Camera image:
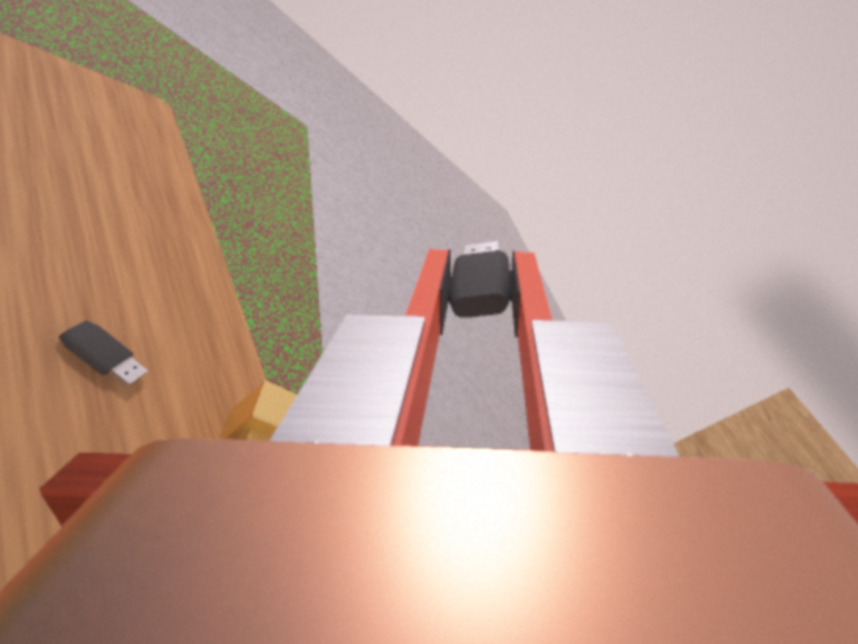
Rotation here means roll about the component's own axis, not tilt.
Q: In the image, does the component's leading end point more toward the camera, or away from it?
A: Away
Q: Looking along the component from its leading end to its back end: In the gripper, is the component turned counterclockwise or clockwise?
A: Clockwise
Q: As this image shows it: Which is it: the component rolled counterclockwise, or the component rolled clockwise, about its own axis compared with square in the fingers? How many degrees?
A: Counterclockwise, 10°
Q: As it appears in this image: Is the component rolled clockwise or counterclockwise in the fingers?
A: Counterclockwise
